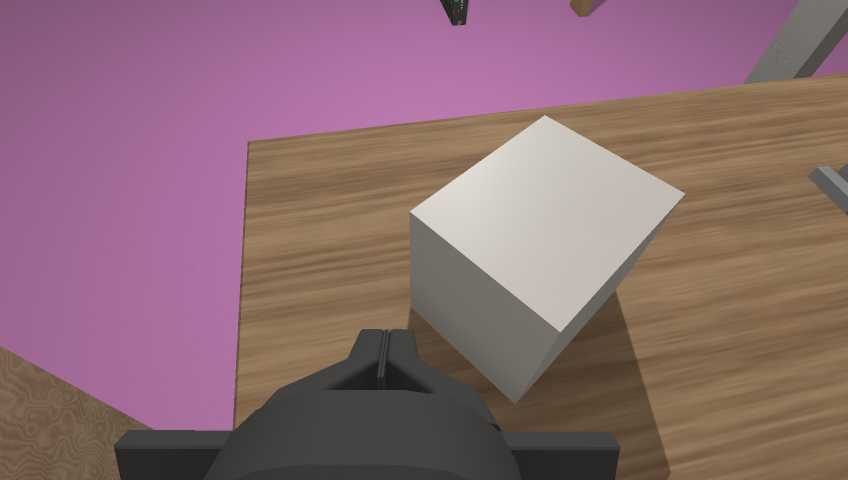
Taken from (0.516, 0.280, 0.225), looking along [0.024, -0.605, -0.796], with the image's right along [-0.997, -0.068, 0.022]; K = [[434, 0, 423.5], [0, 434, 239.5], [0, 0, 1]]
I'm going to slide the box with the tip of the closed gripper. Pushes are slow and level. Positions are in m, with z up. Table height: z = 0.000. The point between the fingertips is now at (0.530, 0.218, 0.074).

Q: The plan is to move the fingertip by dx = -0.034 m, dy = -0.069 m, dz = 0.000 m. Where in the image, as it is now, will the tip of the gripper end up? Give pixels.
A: (478, 216)

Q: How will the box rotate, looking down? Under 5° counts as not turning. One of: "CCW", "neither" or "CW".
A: CW
